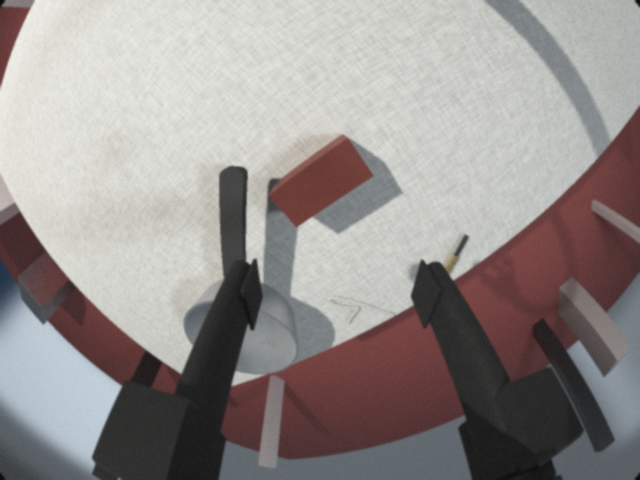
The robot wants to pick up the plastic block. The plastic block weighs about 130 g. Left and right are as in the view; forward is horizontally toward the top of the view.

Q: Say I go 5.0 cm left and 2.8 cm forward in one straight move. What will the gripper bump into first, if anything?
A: Nothing
